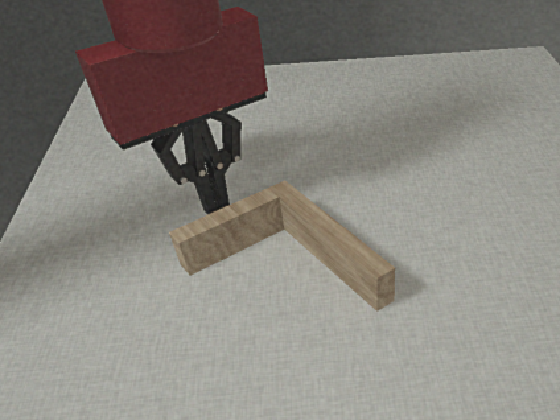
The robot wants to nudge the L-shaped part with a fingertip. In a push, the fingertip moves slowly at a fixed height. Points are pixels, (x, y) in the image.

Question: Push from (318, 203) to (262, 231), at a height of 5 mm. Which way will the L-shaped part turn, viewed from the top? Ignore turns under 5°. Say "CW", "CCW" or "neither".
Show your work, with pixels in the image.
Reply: In the image, it goes mostly left.
The center of mass is at (289, 237). Projected to the push's height, it's at (291, 248).
The push's line passes above the center of mass.
Pushing left, above the center of mass, turns it counterclockwise.
Answer: CCW
